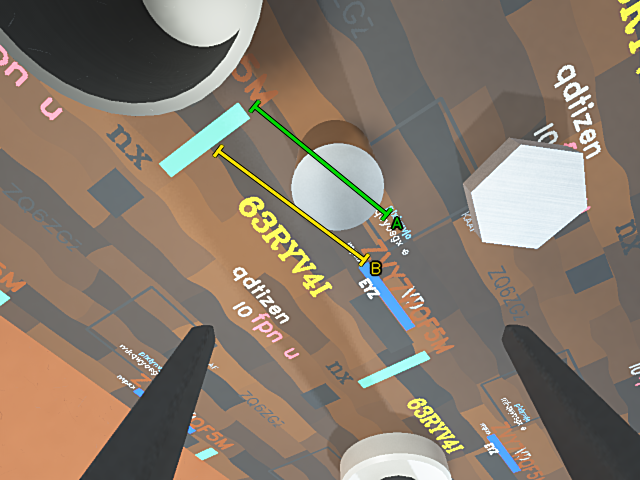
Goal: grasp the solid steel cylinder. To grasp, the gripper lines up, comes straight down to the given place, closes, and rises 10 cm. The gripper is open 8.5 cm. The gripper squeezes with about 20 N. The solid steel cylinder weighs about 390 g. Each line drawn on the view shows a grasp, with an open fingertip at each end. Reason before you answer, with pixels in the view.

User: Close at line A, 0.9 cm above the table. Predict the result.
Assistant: Open fingertips: [254, 106] and [386, 214]
Way in: a finger hits the cup at [192, 102].
Answer: A finger hits the cup on the way in.
